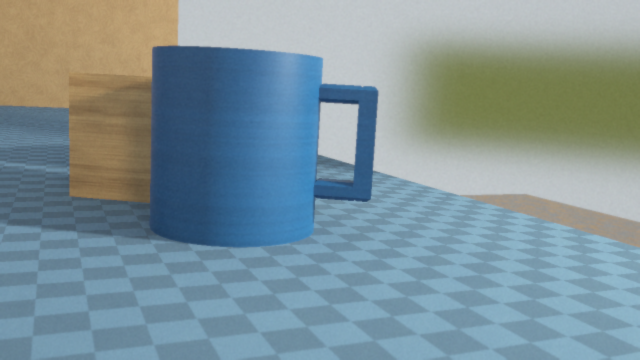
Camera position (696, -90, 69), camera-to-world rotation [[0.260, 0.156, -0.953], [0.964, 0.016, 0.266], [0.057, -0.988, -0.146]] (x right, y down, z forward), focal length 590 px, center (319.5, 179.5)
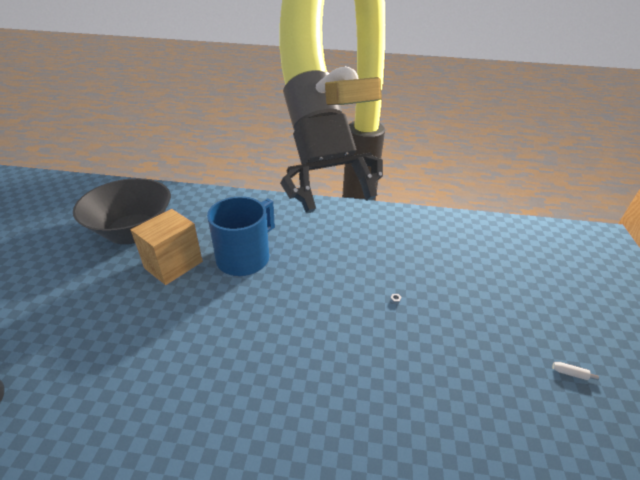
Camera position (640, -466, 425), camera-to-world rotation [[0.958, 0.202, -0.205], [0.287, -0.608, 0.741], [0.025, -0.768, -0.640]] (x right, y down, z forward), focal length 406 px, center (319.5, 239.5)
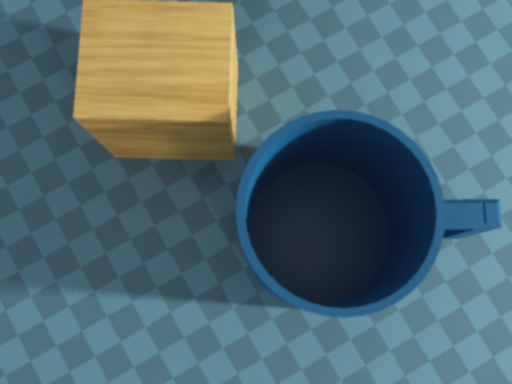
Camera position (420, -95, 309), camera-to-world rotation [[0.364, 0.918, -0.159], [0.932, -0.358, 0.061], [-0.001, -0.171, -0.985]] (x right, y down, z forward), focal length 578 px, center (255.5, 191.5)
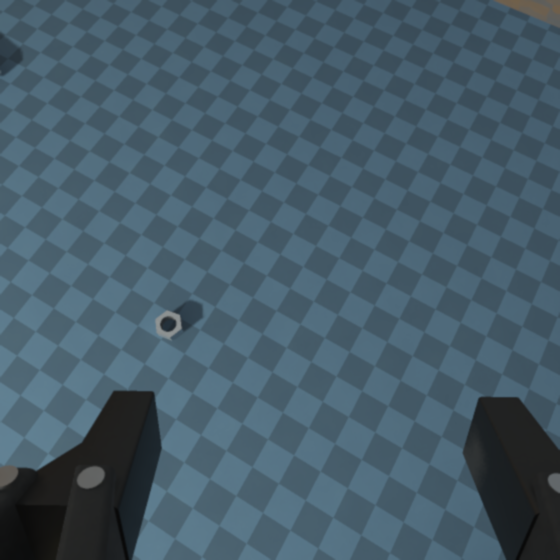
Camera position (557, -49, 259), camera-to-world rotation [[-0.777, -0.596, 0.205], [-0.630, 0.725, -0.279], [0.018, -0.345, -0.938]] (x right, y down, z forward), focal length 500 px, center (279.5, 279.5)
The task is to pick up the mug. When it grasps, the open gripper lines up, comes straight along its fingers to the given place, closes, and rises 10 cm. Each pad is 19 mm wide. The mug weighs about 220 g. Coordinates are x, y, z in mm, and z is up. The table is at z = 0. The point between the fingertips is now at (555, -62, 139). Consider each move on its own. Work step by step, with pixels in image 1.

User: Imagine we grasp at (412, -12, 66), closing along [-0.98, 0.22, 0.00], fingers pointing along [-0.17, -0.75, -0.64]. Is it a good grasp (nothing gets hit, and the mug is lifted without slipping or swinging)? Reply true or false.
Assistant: Open fingertips: (318, 98) and (325, 100)
Their height above the table: 66 mm
Way in: clear.
The fingers overlap it by 22 mm from their tips.
Width at the pads: 37 mm
Once gripped, the pads press on it head-on.
Weight: about 220 g
Center of mass: (247, 156)
The pads can hold that.
Answer: true

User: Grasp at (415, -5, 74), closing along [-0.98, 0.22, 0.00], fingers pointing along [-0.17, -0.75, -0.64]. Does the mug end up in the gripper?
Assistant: Open fingertips: (334, 84) and (345, 82)
Their height above the table: 74 mm
Way in: clear.
The fingers overlap it by 10 mm from their tips.
Width at the pads: 12 mm
Once gripped, the pads press on it head-on.
Weight: about 220 g
Center of mass: (247, 156)
The pads can hold that.
Answer: Yes

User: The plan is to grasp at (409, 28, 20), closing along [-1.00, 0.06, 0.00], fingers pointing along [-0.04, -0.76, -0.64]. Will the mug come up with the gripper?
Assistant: Open fingertips: (369, 179) and (413, 203)
Their height above the table: 20 mm
Way in: clear.
Between the pads: nothing. They close 11 mm short of it.
Answer: No.

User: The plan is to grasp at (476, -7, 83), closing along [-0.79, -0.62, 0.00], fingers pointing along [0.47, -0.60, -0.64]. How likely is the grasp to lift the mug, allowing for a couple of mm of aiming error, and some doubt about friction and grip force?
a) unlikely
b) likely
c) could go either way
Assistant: Open fingertips: (307, 60) and (467, 62)
Their height above the table: 83 mm
Way in: a finger hits the mug at (314, 56).
Answer: a
